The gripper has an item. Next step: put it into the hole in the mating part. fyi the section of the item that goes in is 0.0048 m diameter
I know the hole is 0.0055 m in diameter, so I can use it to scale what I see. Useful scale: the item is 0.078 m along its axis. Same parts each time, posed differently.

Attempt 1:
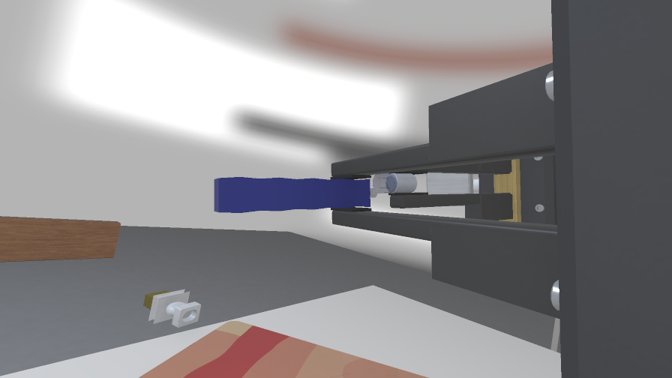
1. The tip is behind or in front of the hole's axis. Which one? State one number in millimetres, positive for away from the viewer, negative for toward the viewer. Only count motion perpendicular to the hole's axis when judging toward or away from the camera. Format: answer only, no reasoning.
+0.2
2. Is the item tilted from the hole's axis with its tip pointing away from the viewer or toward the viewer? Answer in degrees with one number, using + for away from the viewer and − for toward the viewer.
+2
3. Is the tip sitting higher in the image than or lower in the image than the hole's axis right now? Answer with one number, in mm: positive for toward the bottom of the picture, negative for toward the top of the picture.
+5.2
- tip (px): (374, 192)
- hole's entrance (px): (378, 183)

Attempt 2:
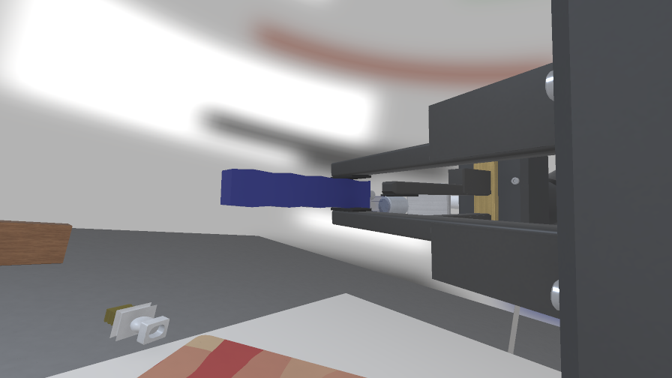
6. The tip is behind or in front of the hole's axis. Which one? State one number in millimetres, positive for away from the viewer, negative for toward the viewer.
-0.5
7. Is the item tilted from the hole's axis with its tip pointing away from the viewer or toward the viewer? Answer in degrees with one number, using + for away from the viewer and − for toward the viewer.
+6
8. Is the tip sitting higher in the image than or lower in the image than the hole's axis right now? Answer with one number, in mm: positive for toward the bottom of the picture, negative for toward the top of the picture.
-5.9
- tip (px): (372, 195)
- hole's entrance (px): (372, 206)

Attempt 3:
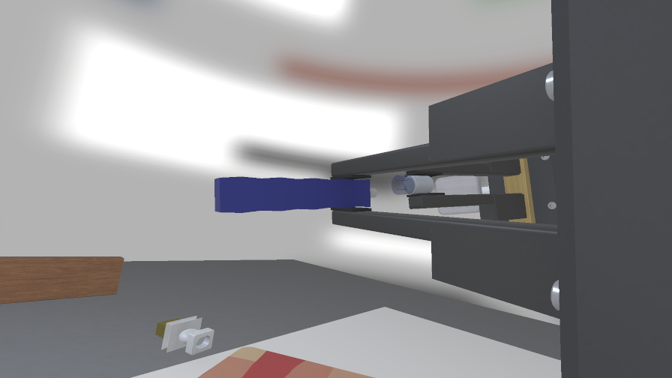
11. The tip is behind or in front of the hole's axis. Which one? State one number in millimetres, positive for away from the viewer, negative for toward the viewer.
-0.3
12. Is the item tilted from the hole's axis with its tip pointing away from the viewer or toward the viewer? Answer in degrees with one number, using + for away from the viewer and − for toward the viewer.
+4
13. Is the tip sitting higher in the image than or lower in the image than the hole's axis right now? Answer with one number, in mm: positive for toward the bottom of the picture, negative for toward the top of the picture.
+4.3
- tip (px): (374, 193)
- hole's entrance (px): (397, 184)

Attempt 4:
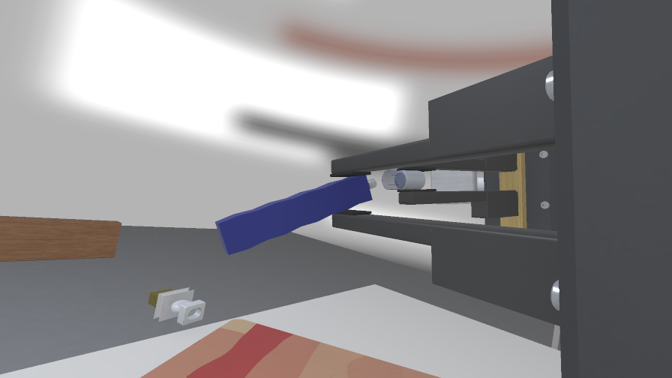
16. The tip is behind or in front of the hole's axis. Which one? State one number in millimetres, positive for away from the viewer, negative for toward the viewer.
-0.2
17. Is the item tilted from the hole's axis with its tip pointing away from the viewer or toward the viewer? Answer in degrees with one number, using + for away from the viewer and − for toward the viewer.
+1
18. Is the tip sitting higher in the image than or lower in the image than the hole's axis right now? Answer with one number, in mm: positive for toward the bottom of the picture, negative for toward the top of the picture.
+1.7
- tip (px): (374, 182)
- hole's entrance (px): (387, 179)

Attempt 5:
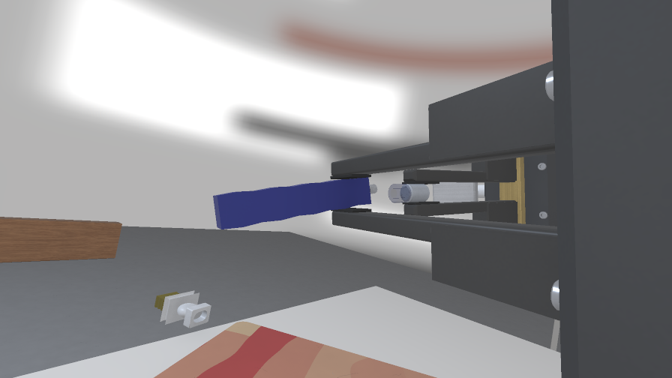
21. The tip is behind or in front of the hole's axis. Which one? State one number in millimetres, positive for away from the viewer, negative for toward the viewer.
-4.4
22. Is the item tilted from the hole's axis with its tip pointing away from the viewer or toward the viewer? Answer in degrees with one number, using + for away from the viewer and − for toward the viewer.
+2
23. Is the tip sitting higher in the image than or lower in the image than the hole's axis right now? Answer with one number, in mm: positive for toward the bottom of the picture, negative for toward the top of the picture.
-2.7
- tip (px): (374, 188)
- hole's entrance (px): (393, 193)

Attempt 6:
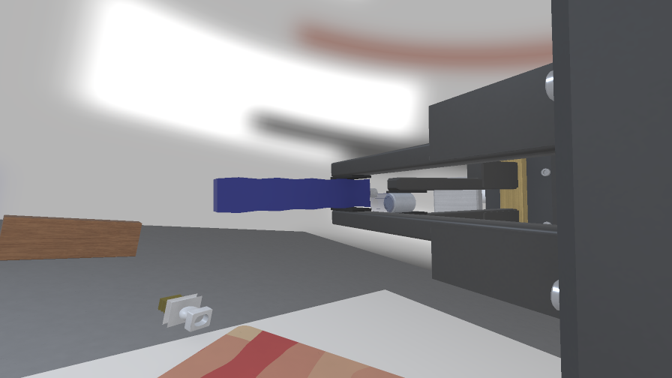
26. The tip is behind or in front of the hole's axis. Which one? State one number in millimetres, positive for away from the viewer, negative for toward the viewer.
-0.5
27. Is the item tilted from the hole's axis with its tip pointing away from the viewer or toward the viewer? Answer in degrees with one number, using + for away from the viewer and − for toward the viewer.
+4
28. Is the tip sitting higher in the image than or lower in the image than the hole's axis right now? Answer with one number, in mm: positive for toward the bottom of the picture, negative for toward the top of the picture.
-5.6
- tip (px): (375, 192)
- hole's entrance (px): (375, 203)

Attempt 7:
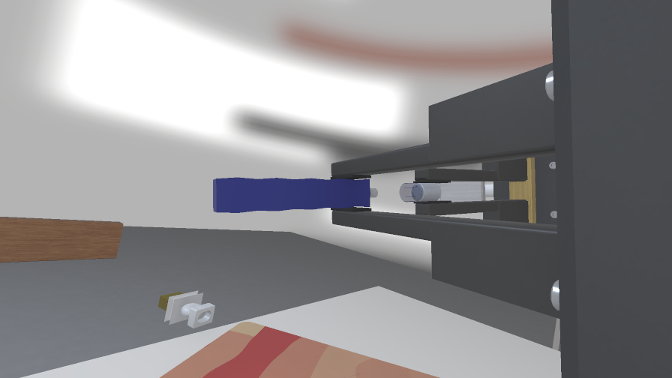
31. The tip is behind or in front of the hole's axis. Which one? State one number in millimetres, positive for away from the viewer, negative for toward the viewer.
0.0
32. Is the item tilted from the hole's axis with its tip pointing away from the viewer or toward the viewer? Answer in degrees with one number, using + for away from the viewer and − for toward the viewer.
0
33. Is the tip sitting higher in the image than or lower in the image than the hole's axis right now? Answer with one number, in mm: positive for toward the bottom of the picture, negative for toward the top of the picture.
0.0
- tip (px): (375, 192)
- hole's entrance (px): (405, 192)

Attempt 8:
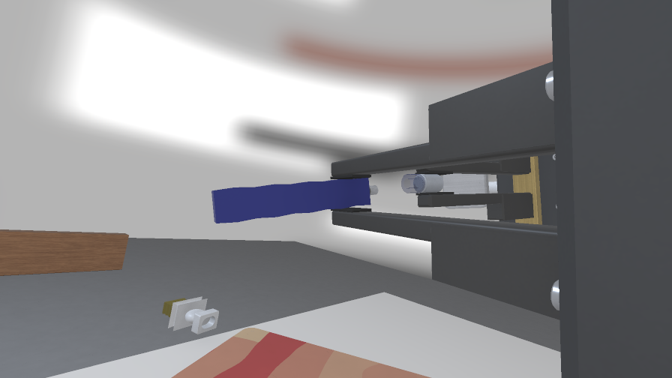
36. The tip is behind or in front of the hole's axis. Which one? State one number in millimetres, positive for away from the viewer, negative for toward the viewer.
+0.1
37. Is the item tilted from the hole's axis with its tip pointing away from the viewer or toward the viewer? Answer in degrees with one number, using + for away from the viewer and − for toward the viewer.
-2
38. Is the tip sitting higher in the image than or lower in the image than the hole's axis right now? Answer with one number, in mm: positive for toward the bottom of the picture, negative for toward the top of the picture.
+3.4
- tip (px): (375, 189)
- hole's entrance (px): (407, 183)
